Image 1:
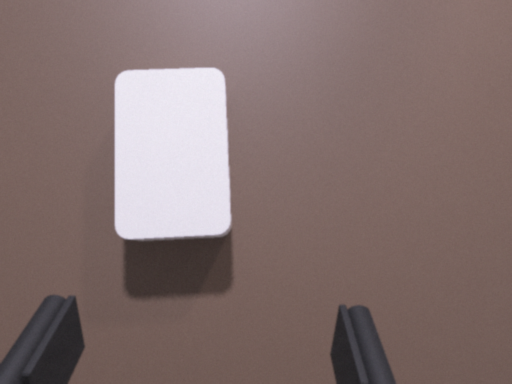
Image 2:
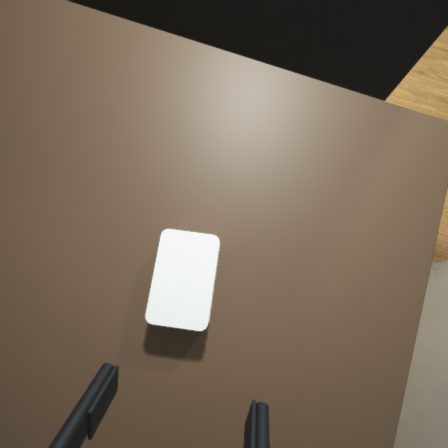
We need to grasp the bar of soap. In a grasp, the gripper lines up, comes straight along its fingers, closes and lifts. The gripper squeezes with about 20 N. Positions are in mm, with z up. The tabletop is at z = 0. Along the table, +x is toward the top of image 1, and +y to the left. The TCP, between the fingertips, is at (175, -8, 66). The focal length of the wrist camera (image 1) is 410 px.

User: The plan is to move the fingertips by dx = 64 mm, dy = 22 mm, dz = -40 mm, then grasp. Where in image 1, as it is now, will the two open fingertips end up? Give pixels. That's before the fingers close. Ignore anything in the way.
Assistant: (74, 159) and (261, 167)

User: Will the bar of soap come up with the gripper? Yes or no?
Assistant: Yes
